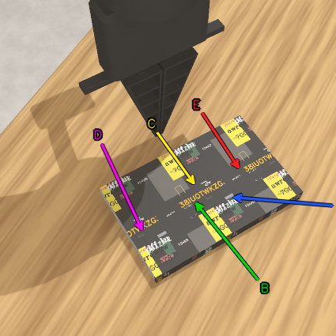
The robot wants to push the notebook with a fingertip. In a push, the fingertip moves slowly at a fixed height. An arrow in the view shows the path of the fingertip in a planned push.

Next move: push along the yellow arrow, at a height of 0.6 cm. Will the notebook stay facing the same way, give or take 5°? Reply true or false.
true
